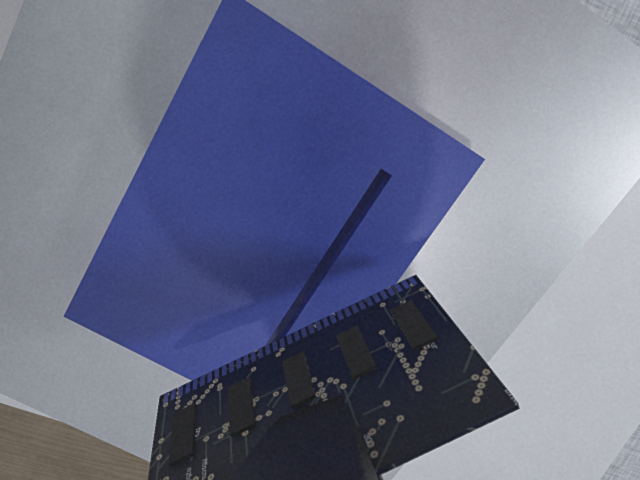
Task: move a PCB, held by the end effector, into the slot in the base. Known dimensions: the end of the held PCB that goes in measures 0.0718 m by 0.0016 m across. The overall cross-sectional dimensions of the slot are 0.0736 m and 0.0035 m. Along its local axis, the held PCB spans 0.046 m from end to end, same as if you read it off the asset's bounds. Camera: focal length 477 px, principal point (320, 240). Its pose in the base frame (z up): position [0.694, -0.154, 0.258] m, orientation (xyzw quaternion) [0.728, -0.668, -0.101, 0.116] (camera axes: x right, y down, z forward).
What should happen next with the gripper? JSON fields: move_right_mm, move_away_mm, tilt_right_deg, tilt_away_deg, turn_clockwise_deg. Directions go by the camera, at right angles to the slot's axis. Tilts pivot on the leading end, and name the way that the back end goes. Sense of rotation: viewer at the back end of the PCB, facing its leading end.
{"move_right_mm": 4.9, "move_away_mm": -9.0, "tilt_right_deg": -11, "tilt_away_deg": -6, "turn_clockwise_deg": -35}
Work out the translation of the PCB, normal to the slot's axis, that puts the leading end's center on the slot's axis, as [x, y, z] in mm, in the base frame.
[9.1, -4.7, 0.0]
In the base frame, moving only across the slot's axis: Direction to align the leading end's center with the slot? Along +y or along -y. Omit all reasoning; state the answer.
-y
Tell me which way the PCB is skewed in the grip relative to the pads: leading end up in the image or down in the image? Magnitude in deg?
Up, 10°
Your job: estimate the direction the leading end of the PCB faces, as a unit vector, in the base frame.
[0.10, 0.20, -0.97]
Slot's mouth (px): (311, 286)
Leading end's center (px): (289, 336)
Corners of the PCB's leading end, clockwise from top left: (164, 392), (410, 276), (412, 281), (168, 396)
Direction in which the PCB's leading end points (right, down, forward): [-0.20, -0.41, 0.89]
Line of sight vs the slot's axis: 23°
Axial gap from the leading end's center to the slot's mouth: 12 mm
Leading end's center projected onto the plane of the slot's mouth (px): (291, 315)
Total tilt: 13°
